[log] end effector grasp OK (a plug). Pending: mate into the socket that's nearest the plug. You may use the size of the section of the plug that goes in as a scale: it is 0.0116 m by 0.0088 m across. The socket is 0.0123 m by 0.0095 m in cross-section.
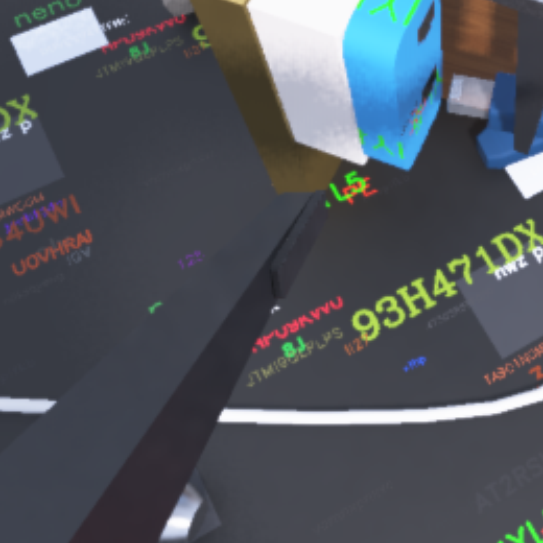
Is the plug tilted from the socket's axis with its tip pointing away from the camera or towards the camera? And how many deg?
4.7° towards
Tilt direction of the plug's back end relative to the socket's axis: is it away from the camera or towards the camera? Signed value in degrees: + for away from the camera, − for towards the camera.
4.7
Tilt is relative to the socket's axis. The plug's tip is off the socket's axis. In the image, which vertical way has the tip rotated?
Down
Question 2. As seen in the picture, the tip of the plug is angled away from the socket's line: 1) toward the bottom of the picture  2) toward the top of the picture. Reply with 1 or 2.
1
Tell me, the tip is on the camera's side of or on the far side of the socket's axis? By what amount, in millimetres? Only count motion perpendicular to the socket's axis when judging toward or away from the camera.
Can't tell exactly from this view: somewhere between 2.0 mm to the camera's side and 12.0 mm to the far side. A closer look or another angle would help.
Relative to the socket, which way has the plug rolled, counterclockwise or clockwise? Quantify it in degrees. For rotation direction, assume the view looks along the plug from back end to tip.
Can't tell exactly from this view: probably between 15.0° clockwise and 15.0° counterclockwise. A closer look or another angle would help.
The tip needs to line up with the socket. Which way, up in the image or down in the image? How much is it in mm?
0.3 mm up
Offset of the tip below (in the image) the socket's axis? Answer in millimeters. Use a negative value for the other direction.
0.3
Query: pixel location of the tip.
[450, 93]
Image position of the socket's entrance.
[429, 84]
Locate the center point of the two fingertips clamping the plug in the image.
[535, 117]
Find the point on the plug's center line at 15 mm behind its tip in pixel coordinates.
[492, 100]
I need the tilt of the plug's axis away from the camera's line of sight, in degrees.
83.1
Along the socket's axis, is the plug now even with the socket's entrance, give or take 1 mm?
no
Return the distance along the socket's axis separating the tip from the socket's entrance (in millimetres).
7.7
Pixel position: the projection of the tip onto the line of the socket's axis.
[449, 91]
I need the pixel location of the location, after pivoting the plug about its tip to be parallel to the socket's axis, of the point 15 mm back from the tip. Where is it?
[490, 107]
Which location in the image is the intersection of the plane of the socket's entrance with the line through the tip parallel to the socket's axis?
[429, 85]
